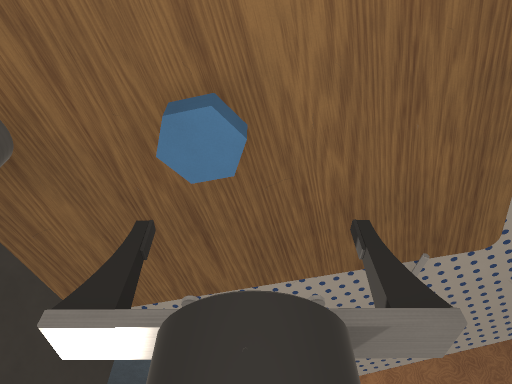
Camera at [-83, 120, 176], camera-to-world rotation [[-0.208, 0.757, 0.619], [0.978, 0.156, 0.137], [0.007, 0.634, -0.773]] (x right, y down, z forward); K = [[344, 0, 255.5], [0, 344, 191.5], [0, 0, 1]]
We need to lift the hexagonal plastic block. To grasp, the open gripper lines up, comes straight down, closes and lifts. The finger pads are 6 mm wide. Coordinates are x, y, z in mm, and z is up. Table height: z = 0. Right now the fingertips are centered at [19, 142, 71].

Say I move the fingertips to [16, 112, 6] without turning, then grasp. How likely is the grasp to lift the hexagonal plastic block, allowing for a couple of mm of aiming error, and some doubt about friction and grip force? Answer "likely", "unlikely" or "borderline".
likely
